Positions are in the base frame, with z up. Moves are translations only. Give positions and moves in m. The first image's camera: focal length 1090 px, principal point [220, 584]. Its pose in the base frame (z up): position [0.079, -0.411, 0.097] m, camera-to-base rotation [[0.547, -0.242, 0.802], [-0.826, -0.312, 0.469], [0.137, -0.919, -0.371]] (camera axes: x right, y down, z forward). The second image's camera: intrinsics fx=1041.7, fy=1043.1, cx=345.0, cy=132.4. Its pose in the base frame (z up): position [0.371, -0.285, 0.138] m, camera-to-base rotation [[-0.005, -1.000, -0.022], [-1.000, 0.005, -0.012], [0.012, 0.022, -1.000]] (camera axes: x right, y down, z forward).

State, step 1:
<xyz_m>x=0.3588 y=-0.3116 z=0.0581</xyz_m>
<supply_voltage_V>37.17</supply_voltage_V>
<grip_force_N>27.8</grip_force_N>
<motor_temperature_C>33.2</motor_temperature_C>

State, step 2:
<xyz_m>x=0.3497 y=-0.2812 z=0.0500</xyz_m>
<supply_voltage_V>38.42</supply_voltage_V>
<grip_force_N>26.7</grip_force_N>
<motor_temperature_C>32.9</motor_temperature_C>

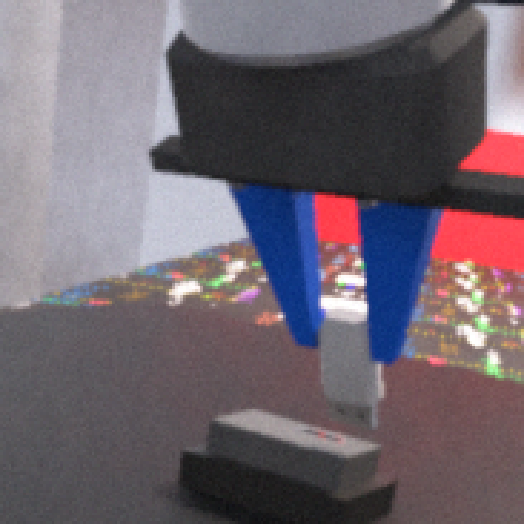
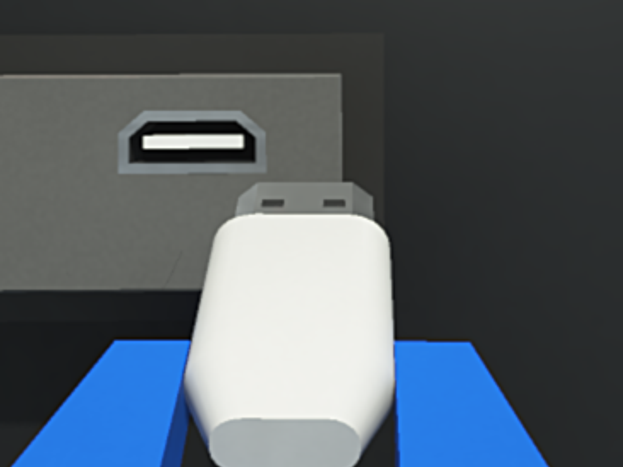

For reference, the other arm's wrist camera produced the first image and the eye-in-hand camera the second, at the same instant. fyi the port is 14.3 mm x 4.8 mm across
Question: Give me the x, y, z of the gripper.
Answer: x=0.3497 y=-0.2812 z=0.0500
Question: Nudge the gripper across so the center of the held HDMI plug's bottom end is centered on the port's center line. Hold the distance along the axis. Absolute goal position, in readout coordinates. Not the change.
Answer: x=0.3555 y=-0.2683 z=0.0500
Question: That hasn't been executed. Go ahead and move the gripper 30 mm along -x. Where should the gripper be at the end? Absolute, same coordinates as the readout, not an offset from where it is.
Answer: x=0.3197 y=-0.2812 z=0.0500
